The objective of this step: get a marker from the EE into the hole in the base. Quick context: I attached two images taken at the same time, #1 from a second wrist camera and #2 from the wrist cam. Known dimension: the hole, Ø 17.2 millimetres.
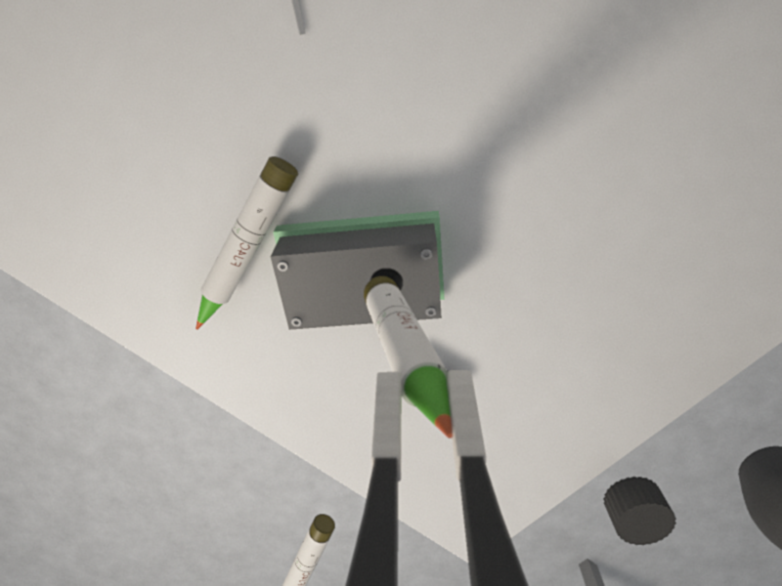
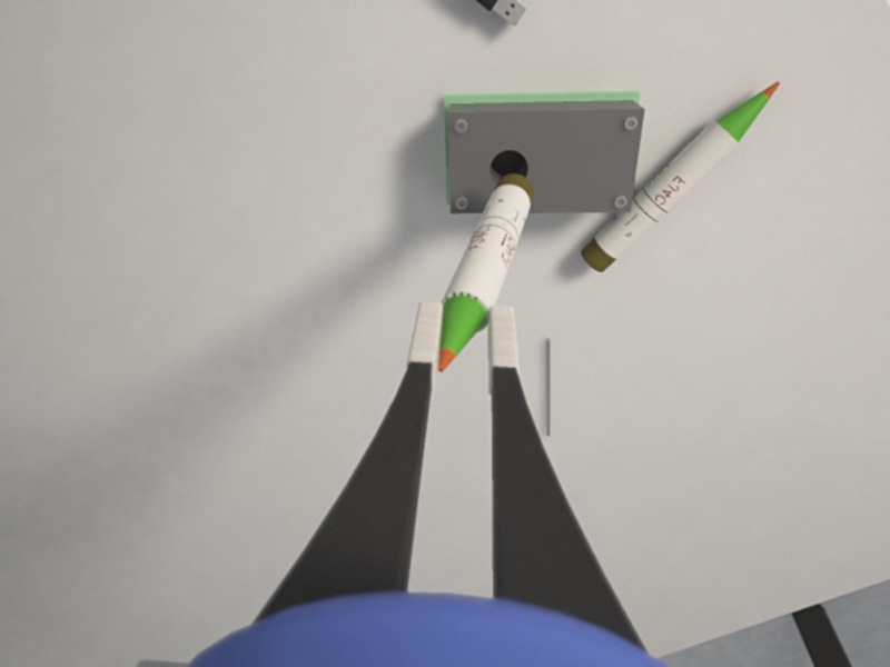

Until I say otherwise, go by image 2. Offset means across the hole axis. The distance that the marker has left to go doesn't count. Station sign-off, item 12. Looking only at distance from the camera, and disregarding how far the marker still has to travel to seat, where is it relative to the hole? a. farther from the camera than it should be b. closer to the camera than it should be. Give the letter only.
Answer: a

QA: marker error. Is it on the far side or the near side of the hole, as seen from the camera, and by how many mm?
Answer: Far side, 5.1 mm

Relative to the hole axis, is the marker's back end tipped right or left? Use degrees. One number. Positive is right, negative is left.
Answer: -14

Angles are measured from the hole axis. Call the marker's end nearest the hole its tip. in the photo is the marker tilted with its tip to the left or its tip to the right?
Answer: right

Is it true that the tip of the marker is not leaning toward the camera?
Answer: No

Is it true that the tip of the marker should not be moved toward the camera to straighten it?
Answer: Yes

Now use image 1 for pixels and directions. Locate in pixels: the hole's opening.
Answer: (386, 282)

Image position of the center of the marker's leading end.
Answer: (380, 292)

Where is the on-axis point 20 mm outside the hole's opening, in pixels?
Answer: (385, 303)

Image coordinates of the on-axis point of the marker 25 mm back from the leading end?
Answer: (390, 312)

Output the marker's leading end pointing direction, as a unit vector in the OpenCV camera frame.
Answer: [-0.19, -0.35, 0.92]

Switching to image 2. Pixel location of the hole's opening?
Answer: (509, 169)

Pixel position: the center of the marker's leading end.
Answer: (514, 191)

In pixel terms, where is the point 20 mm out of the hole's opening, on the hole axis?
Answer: (510, 182)

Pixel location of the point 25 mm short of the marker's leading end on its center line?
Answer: (503, 219)

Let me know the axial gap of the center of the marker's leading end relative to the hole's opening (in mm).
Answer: 17.1 mm

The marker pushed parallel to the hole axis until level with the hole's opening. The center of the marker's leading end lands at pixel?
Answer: (513, 180)

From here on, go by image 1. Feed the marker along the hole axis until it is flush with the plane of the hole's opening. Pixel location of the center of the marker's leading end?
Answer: (381, 274)

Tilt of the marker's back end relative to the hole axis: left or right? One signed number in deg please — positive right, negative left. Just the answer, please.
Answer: 11

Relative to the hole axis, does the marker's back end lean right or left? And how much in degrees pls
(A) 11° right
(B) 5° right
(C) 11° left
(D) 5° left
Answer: A

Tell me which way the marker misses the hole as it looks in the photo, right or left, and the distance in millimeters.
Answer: Left, 2.8 millimeters

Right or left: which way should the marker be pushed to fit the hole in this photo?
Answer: It should be pushed to the right.
